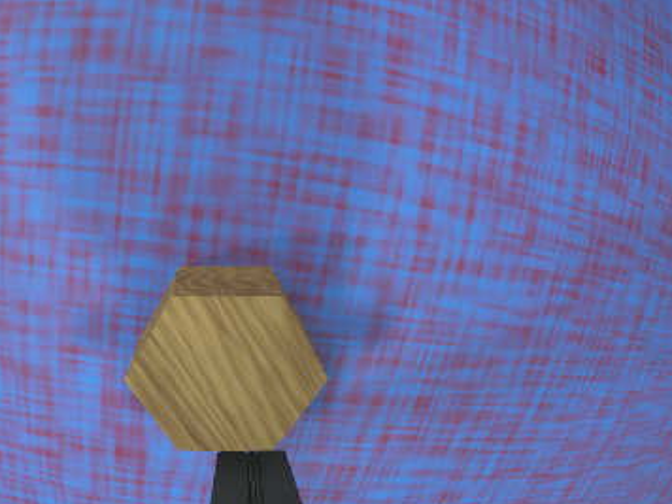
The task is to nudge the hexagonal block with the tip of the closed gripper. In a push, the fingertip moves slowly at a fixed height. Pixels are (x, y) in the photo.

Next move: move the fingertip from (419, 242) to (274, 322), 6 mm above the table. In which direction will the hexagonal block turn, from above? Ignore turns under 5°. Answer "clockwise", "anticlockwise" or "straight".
straight

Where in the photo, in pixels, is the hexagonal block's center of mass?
(225, 357)

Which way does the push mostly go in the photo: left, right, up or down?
left
